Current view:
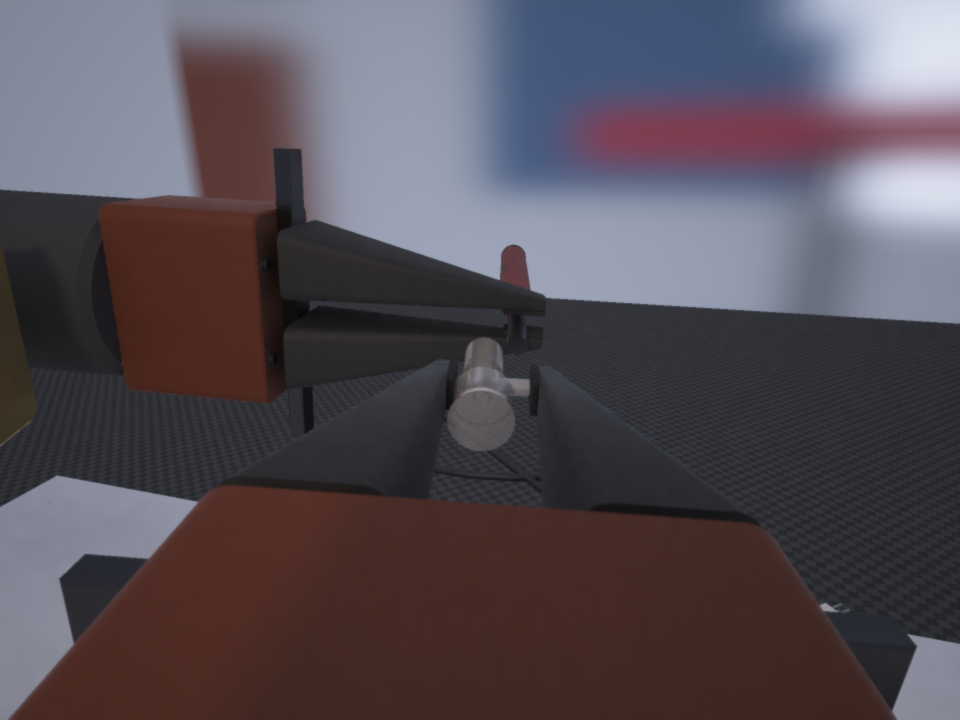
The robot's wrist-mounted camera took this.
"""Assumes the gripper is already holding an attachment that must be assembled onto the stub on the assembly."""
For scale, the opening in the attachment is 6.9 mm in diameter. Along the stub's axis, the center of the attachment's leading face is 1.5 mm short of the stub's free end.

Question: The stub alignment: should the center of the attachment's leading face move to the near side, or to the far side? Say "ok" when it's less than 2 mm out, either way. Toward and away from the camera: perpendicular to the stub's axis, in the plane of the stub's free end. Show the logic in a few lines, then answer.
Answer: Leading end at [484, 354], stub at [517, 345]
Gap along the axis ≈ 1.5 mm
Pushed straight on, it lands at [484, 352]
Its miss has a component of 8.2 px to the far side
Scale that way ≈ 3.02 px/mm
Offset = 8.2 / 3.02 = 2.7 mm
So: Near side
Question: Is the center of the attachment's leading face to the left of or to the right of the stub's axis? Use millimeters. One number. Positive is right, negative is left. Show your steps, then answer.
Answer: Leading end at [484, 354], stub at [517, 345]
Gap along the axis ≈ 1.5 mm
Pushed straight on, it lands at [484, 352]
Its miss has a component of 32.7 px left
Scale that way ≈ 3.19 px/mm
Offset = 32.7 / 3.19 = 10.3 mm
So: -10.3
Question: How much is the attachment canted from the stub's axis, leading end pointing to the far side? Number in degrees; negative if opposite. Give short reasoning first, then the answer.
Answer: Leading end at [484, 354]
30 mm back along its center line: [482, 395]
If it were straight, that would be at [479, 392]
The difference has a component of 3.6 px to the far side
At about 3.47 px/mm, that's 3.6 / 3.47 = 1.0 mm
Its tail end leans asin(1.0 / 30) = 2° that way, so its leading end points to the near side
So: -2
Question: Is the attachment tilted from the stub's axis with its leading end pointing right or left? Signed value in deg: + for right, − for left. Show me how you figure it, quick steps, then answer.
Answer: Leading end at [484, 354]
30 mm back along its center line: [482, 395]
If it were straight, that would be at [479, 392]
The difference has a component of 2.6 px right
At about 3.77 px/mm, that's 2.6 / 3.77 = 0.7 mm
Its tail end leans asin(0.7 / 30) = 1° that way, so its leading end points left
So: -1
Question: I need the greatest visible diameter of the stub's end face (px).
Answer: 20 px
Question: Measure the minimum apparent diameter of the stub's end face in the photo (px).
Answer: 19 px
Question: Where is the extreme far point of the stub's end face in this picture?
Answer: [516, 355]
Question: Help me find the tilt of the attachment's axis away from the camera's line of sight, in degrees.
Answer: 21°
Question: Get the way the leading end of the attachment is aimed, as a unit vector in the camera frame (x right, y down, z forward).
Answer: [0.03, -0.37, 0.93]
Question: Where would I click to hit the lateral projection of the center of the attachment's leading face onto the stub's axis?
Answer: [517, 347]
